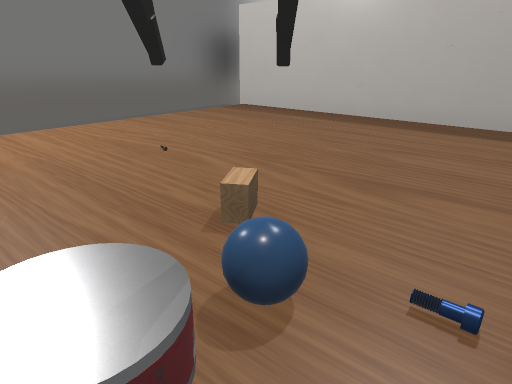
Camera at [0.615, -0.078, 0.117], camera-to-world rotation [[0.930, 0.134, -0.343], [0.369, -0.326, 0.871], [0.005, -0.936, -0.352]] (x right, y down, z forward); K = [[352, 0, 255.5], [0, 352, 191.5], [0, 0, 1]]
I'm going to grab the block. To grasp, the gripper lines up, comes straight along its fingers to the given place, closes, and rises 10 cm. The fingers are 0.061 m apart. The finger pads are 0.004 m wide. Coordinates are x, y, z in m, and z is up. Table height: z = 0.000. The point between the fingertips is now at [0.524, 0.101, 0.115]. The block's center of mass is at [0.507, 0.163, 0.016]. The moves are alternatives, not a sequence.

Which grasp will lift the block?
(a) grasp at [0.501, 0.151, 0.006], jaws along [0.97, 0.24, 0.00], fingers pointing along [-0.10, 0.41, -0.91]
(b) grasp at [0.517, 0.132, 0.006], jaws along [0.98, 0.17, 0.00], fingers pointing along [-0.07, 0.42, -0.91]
(a)

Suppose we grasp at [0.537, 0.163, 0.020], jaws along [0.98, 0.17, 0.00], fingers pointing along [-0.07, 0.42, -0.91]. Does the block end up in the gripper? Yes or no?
No

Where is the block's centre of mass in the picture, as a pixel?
[240, 194]
